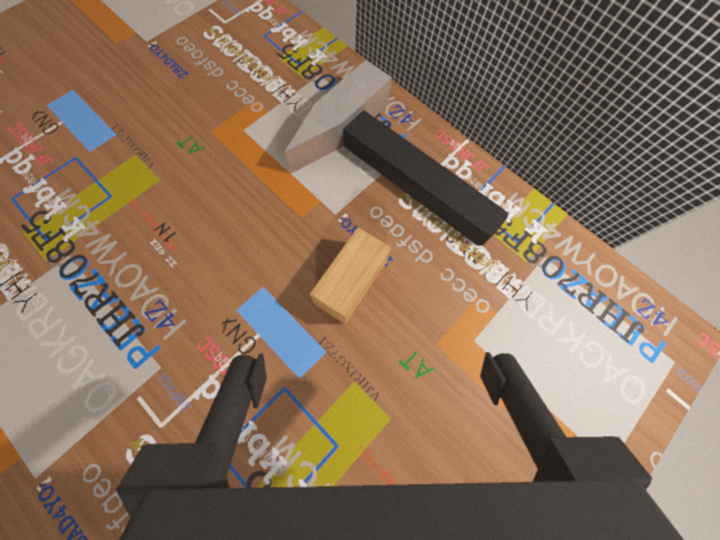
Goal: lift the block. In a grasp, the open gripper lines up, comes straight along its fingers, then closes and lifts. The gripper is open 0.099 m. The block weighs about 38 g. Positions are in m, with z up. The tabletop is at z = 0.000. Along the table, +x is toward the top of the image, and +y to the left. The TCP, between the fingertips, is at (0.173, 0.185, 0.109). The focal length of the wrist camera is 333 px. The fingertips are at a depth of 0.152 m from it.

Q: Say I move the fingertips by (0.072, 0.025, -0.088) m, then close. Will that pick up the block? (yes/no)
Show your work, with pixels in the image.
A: Open fingertips: (268, 272) and (396, 273)
Their height above the table: 0.021 m
Way in: clear.
The fingers overlap it by 0.024 m from their tips.
Width at the pads: 0.045 m
Once gripped, the pads press on it head-on.
Weight: about 38 g
Center of mass: (351, 276)
The pads can hold that.
Answer: yes

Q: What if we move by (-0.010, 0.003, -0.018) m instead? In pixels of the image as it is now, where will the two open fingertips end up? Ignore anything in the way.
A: (265, 388) and (464, 386)

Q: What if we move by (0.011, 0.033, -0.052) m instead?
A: (232, 350) and (395, 349)
